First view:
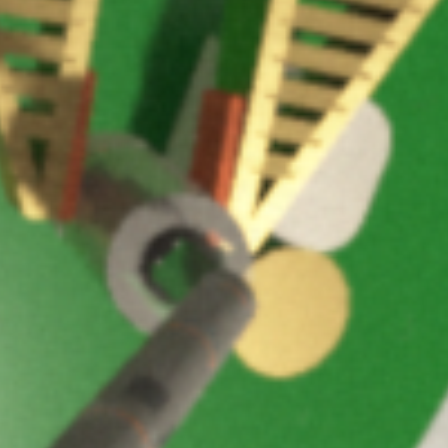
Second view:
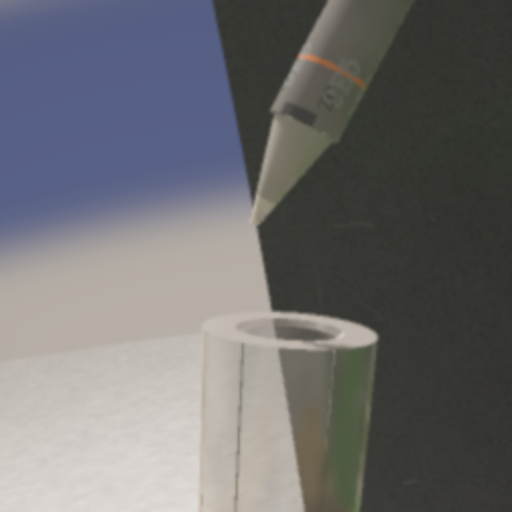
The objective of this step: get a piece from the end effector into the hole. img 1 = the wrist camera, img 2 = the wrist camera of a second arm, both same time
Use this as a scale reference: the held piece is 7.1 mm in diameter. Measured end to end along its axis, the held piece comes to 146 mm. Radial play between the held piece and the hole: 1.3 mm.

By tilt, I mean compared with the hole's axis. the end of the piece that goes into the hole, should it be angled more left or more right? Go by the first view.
left
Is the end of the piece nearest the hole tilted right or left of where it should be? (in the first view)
right
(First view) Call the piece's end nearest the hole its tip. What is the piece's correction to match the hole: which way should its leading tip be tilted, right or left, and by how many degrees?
Left, 24 degrees
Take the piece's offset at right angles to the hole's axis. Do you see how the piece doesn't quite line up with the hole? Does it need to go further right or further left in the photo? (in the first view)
It needs to go further left.
